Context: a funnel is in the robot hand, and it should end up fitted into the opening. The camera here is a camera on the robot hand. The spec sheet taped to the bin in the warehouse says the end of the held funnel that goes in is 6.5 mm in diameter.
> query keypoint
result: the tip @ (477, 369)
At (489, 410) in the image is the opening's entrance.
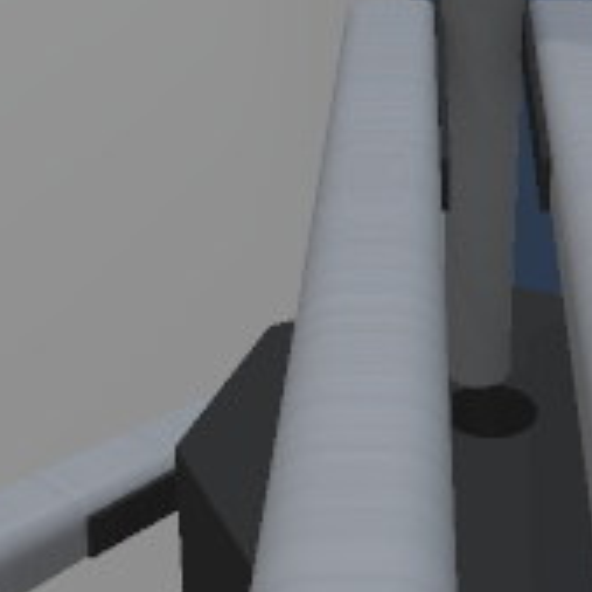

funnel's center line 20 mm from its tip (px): (480, 153)
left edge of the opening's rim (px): (442, 409)
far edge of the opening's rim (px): (490, 384)
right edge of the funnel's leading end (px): (508, 370)
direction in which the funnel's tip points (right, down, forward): [0.00, 0.91, 0.41]
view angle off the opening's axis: 56°
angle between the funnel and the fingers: 90°
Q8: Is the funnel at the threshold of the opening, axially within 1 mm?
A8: no
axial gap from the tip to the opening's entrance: 4.1 mm
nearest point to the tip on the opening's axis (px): (490, 369)
